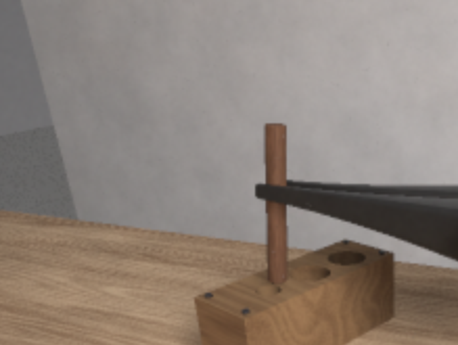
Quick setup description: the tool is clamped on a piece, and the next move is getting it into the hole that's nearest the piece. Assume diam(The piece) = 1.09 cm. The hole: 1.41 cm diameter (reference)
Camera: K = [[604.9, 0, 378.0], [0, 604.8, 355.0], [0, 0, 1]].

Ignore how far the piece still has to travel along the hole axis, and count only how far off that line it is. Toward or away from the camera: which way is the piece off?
Away from the camera
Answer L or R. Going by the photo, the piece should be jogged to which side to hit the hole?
L
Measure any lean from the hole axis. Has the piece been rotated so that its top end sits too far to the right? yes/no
yes
